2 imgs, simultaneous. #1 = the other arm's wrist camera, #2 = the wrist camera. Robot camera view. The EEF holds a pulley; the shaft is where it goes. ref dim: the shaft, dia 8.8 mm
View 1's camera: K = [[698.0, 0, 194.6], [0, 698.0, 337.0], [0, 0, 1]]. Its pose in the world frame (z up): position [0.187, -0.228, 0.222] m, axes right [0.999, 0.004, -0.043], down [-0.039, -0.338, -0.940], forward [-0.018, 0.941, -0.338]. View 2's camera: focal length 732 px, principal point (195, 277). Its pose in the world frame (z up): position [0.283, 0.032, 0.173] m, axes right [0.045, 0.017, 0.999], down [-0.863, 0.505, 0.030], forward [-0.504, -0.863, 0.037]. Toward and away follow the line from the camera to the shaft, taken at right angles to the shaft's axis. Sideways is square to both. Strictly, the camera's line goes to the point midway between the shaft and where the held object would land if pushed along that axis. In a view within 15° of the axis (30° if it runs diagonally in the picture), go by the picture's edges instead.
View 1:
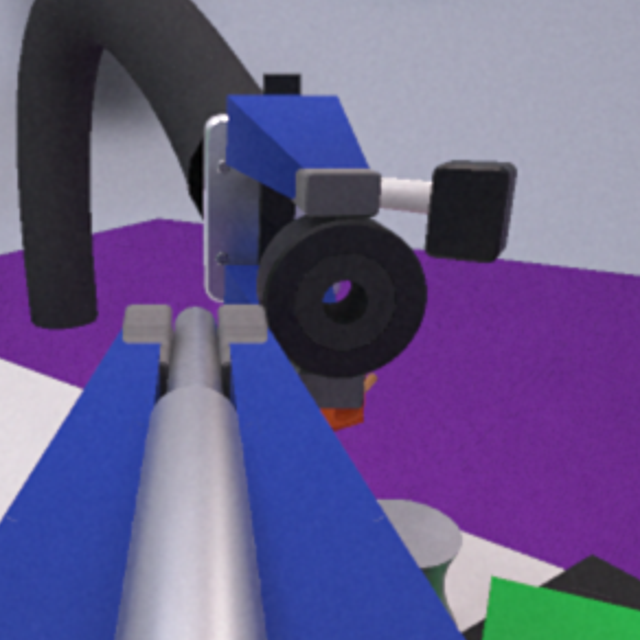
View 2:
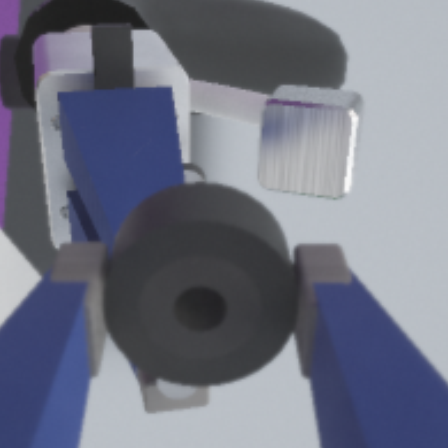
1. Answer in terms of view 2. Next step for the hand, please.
Move the pulley 3.9 mm left and 30.9 mm away from the camera. Then slide it straight on.
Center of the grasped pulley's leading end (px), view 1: (345, 303)
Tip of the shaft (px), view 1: (195, 327)
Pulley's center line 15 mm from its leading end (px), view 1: (332, 285)
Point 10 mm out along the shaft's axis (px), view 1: (195, 314)
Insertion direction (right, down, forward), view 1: [0.00, 0.31, -0.95]
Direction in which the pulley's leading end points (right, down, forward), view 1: [0.00, 0.31, -0.95]
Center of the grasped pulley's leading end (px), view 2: (200, 262)
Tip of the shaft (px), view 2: (177, 382)
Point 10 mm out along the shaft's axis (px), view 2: (176, 413)
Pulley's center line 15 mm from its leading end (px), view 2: (200, 304)
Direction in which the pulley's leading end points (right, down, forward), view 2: [0.01, -0.50, 0.86]
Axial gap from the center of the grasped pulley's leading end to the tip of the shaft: 1.8 mm
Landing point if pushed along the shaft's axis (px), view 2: (200, 257)
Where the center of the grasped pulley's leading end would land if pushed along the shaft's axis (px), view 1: (347, 305)
